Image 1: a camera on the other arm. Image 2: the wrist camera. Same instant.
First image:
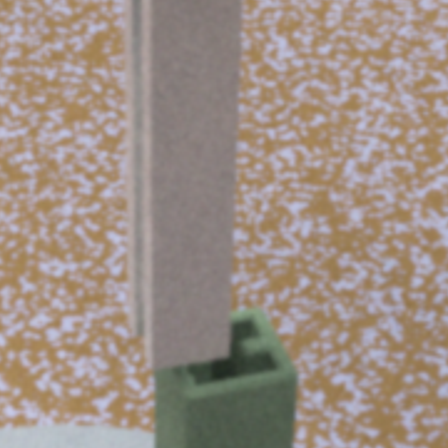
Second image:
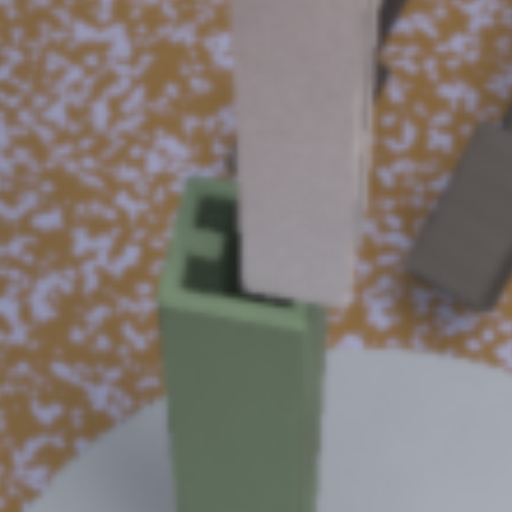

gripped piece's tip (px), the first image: [178, 339]
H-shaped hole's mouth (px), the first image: [225, 348]
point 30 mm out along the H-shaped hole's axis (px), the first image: [232, 75]
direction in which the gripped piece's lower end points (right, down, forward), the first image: [-0.04, 0.68, 0.74]
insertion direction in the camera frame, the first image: [-0.03, 0.66, 0.75]
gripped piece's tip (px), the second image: [305, 254]
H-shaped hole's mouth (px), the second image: [246, 248]
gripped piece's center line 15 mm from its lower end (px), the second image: [306, 137]
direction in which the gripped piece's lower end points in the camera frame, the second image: [-0.01, 0.32, 0.95]
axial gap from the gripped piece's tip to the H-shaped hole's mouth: 2 mm
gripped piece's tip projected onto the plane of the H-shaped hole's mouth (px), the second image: [304, 266]
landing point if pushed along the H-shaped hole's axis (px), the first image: [178, 353]
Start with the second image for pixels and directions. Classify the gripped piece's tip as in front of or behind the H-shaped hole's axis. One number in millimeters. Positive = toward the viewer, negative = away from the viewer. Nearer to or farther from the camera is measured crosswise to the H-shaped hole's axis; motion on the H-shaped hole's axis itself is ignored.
2
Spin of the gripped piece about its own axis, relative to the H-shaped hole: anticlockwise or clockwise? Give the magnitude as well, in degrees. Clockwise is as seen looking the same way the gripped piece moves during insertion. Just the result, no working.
0°
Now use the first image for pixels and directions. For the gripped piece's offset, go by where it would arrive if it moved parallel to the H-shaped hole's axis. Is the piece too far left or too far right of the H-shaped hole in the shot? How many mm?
Left, 5 mm
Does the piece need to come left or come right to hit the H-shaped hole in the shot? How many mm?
Right, 5 mm
